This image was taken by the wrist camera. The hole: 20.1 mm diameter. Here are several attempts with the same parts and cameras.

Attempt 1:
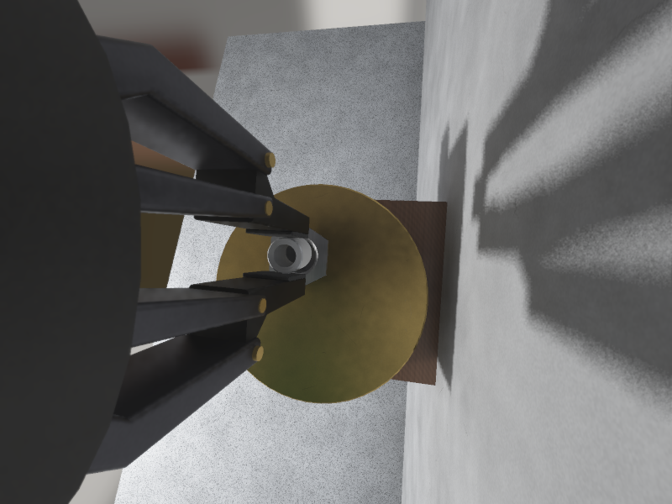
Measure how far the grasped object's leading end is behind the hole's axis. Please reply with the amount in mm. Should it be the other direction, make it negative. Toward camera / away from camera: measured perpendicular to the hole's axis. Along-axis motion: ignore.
-4.9

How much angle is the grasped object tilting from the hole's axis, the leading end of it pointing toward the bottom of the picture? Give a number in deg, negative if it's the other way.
-5

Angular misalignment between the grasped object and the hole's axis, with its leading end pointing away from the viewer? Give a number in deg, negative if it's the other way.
3
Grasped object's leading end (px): [295, 252]

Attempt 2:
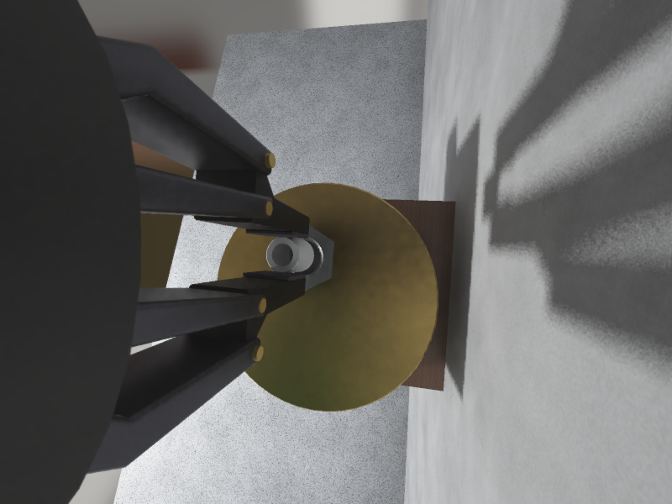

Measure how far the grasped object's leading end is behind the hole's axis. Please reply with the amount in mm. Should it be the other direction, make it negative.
-1.9

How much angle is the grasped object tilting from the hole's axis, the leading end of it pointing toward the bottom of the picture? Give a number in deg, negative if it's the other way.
1

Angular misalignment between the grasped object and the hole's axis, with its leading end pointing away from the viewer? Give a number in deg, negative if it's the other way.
-5
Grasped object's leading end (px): [298, 255]

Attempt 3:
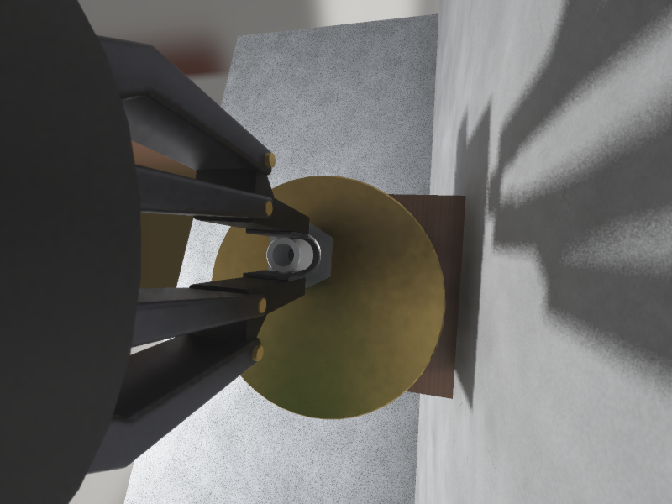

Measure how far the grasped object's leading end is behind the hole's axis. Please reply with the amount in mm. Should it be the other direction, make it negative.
0.0

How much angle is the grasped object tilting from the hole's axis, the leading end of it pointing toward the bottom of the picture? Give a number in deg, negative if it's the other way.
0

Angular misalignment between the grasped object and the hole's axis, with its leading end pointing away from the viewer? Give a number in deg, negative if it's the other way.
0
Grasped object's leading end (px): [297, 255]

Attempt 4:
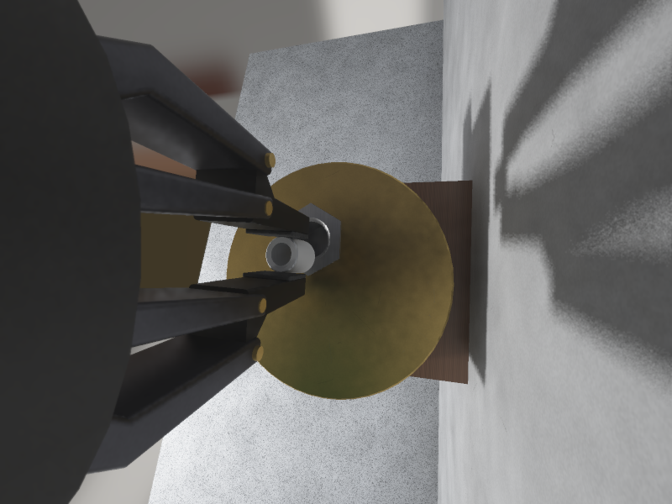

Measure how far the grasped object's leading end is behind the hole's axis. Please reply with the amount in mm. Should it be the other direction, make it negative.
0.1

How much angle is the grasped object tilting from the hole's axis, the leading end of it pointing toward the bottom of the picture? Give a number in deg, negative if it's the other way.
2

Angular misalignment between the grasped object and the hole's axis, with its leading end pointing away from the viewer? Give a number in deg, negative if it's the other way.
-4
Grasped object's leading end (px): [299, 256]
